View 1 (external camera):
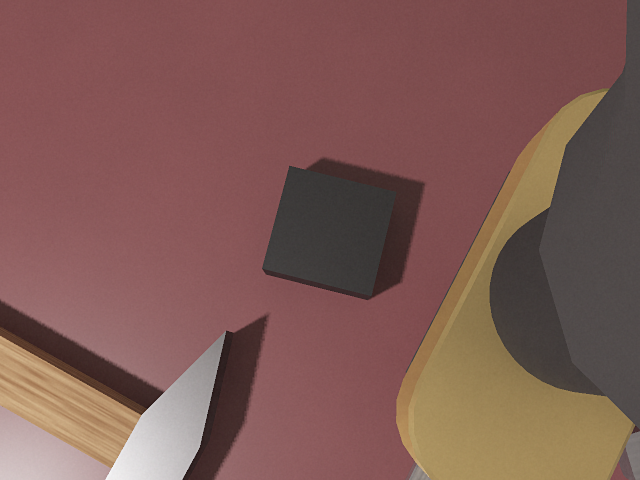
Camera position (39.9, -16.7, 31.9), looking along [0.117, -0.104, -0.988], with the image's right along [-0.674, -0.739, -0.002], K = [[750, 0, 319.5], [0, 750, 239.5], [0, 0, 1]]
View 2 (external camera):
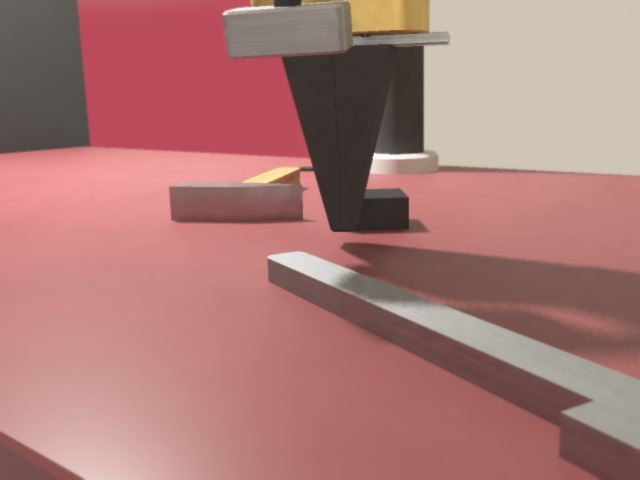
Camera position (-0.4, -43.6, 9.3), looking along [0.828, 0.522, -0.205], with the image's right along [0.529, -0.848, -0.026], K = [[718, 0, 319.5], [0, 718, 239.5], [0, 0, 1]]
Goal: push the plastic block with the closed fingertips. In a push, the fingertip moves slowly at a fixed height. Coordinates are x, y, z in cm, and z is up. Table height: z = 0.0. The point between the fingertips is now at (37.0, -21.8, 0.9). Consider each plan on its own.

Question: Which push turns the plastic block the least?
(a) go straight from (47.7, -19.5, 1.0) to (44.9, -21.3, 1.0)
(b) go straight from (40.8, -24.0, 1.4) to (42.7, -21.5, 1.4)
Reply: (b)

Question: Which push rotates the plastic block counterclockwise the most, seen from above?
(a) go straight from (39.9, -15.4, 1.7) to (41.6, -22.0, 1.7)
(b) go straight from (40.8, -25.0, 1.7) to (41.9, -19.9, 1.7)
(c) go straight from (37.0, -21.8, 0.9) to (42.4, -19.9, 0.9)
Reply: (a)
